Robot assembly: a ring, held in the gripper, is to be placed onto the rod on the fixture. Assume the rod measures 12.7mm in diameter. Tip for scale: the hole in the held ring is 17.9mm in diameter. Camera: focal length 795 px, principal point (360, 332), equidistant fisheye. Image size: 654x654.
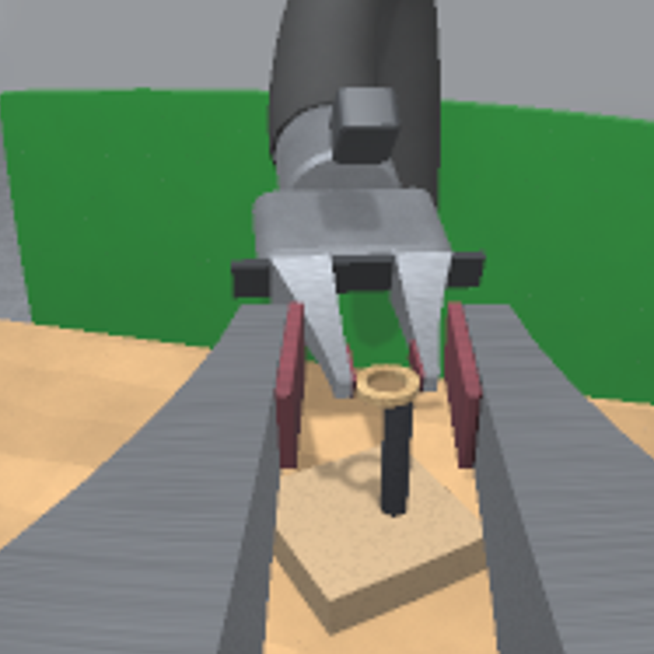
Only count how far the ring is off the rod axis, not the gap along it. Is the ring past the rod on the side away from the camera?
Yes
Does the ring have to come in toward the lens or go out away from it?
in
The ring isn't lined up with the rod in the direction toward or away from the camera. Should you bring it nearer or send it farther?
Nearer
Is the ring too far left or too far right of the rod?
left
